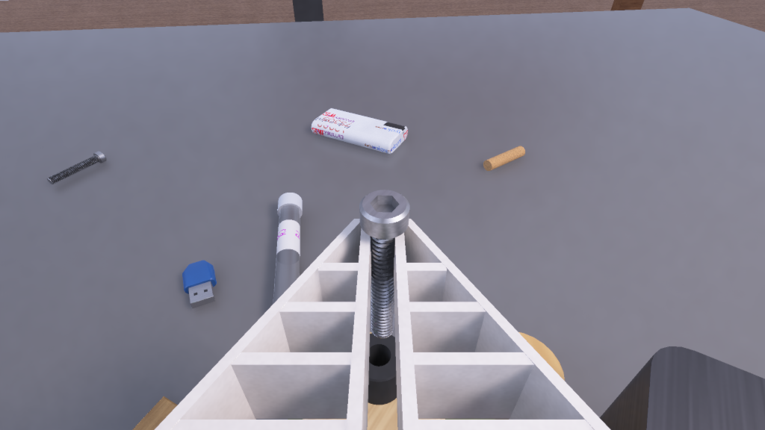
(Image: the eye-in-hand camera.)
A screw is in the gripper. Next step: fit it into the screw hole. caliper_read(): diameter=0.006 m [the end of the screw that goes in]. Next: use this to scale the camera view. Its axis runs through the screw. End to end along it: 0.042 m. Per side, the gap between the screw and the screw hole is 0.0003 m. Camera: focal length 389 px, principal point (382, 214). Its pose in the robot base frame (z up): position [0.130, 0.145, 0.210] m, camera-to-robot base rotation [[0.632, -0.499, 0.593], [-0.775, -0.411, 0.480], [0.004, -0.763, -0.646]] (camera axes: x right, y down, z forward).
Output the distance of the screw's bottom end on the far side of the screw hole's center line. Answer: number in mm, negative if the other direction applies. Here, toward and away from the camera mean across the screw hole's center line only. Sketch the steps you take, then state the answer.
Bottom at (382, 328), screw hole at (378, 354)
Gap along the axis ≈ 9.7 mm
Pushed straight in, it lands at (382, 349)
Its miss has a component of 5.7 px further from the camera
Scale that way ≈ 3.38 px/mm
Offset = 5.7 / 3.38 = 1.7 mm
Answer: +1.7
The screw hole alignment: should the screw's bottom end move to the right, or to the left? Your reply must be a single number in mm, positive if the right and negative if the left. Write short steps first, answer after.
Bottom at (382, 328), screw hole at (378, 354)
Gap along the axis ≈ 9.7 mm
Pushed straight in, it lands at (382, 349)
Its miss has a component of 3.3 px to the right
Scale that way ≈ 3.69 px/mm
Offset = 3.3 / 3.69 = 0.9 mm
Answer: -0.9
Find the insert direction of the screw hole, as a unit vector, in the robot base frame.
[0.00, 0.00, -1.00]
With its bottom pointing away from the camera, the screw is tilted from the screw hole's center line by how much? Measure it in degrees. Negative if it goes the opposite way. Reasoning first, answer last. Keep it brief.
If it were straight, the screw would be seen about 33° from end-on
It's seen about 31° from end-on
Its tail end leans 33 - 31 = 2° nearer to the camera, so its bottom points further from the camera
Answer: +2
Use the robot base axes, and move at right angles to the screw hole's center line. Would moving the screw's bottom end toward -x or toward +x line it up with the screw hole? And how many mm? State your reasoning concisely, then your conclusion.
Move to the right ≈ -0.9 mm, along [0.63, -0.77, 0.00]
Move further from the camera ≈ -1.7 mm, along [0.77, 0.63, 0.00]
x: -0.9 × 0.63 + -1.7 × 0.77 = -1.9 mm
Answer: 1.9 mm -x
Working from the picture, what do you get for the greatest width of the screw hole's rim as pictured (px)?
24
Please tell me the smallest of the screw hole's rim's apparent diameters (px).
22
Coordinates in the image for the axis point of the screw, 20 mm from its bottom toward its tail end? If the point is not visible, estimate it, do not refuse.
(383, 280)
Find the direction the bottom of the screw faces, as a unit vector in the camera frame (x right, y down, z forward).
[-0.01, 0.74, 0.68]
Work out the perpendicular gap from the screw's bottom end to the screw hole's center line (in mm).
1.9
